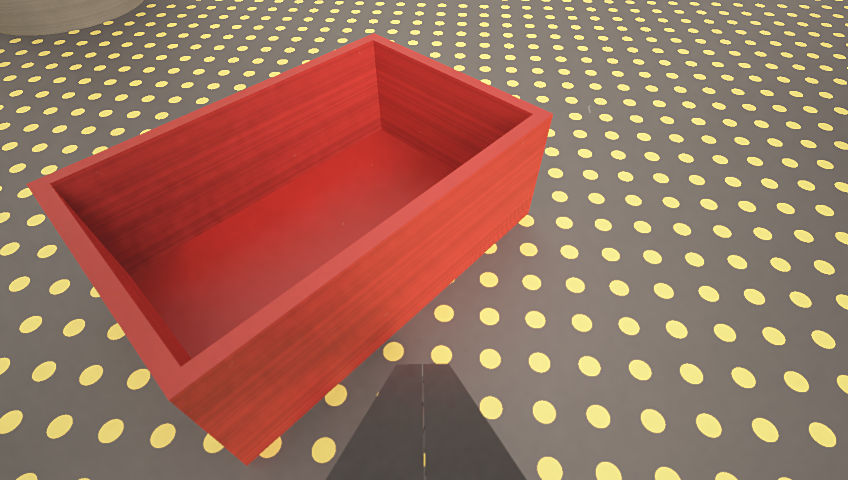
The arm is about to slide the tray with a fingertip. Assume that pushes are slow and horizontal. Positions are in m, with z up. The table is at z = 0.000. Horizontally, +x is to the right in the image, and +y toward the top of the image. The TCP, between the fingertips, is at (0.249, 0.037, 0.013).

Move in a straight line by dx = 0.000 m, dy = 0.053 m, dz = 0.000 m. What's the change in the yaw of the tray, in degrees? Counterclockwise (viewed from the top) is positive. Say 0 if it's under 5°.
22
